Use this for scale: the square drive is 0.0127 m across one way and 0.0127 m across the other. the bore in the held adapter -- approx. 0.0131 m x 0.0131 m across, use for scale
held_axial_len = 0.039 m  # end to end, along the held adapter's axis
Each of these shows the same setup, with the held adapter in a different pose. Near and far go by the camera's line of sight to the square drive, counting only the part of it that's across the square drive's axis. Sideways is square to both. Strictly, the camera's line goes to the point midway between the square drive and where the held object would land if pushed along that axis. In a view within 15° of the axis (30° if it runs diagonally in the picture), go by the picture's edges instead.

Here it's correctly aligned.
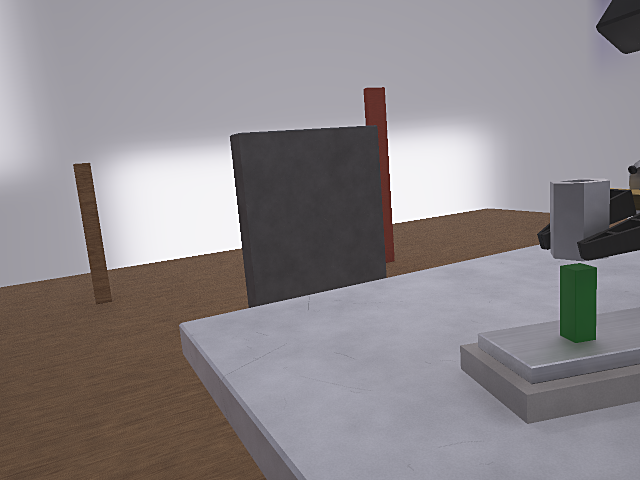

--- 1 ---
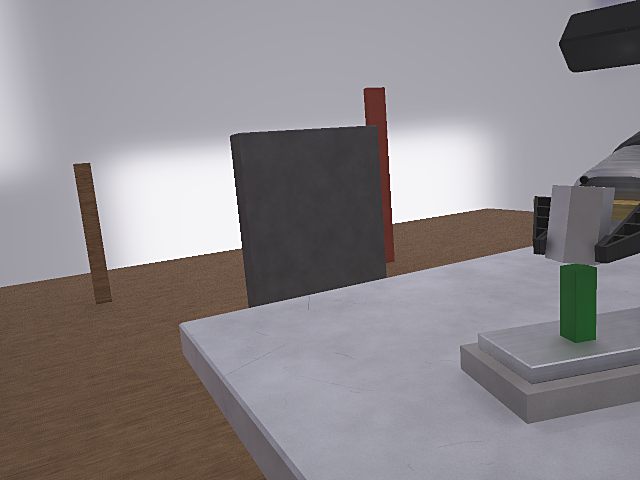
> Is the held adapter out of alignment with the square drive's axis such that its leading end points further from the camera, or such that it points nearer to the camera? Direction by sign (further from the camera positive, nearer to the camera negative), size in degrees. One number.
-5
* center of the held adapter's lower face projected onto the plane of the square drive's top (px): x=574, y=266

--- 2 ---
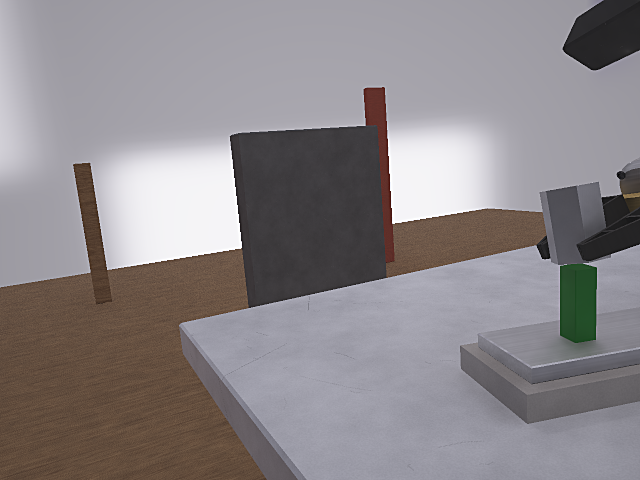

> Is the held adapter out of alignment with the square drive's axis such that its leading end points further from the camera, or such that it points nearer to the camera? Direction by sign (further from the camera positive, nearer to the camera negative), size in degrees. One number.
-5
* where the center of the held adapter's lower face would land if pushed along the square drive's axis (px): x=580, y=266
